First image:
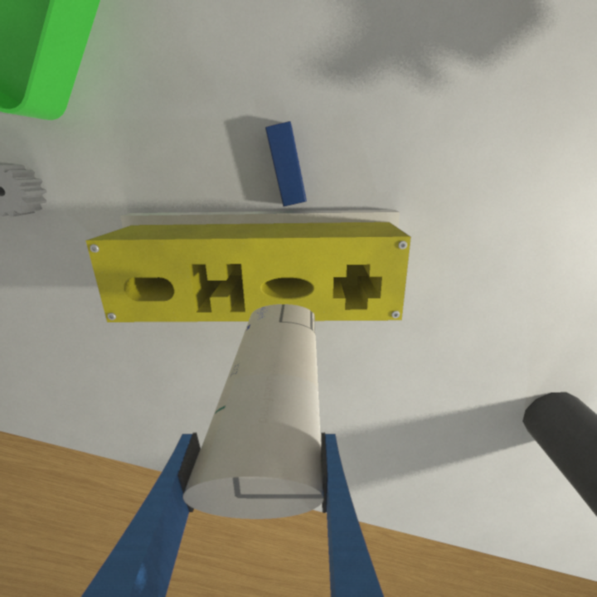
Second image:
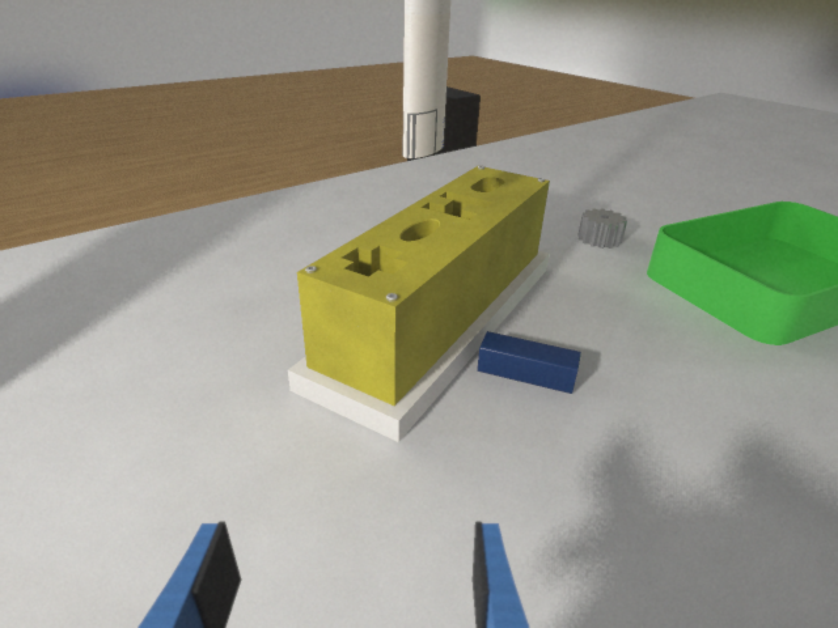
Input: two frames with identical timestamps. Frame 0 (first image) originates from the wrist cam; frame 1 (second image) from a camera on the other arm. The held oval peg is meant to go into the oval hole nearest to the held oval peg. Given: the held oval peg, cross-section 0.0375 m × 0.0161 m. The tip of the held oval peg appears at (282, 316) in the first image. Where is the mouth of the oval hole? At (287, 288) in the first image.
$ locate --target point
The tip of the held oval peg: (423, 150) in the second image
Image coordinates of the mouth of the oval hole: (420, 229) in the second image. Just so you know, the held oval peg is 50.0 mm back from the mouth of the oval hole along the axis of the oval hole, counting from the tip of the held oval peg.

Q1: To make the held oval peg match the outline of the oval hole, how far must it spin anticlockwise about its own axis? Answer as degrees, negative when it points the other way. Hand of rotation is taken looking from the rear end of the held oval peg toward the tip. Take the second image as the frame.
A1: 0

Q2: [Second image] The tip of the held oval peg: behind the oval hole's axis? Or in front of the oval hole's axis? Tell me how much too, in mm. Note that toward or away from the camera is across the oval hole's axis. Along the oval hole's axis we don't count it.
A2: 0.0 mm

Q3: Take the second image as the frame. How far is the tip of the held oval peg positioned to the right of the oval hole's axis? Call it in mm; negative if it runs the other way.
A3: 0.2
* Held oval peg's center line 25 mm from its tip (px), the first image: (279, 337)
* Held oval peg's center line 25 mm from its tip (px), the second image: (425, 104)
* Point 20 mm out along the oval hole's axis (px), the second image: (421, 199)
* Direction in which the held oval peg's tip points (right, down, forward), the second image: [-0.03, 0.84, 0.55]
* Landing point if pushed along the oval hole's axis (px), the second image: (420, 229)
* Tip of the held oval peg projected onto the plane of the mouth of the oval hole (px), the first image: (287, 288)
